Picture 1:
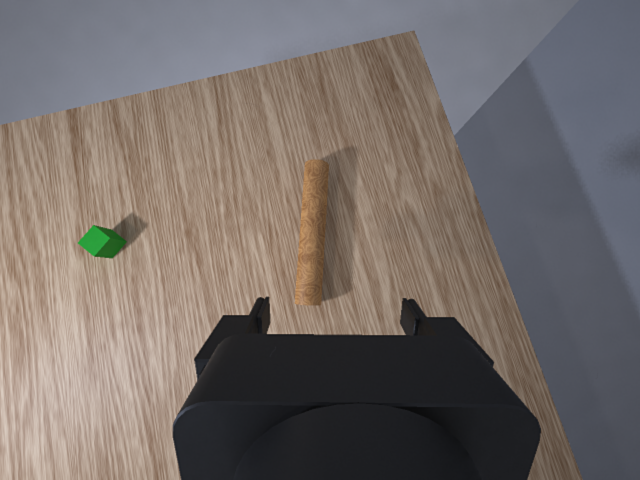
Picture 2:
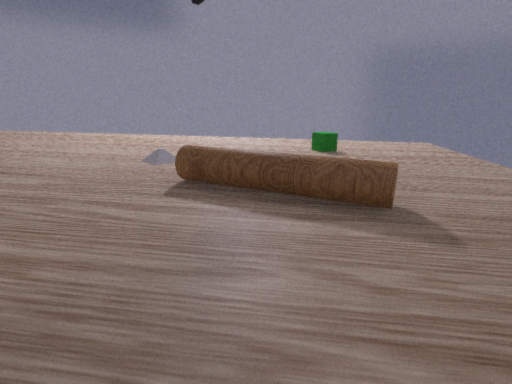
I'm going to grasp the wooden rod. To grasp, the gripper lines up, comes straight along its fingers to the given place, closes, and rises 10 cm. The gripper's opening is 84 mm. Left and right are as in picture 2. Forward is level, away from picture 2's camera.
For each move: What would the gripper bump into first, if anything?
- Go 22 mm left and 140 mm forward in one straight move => Nothing
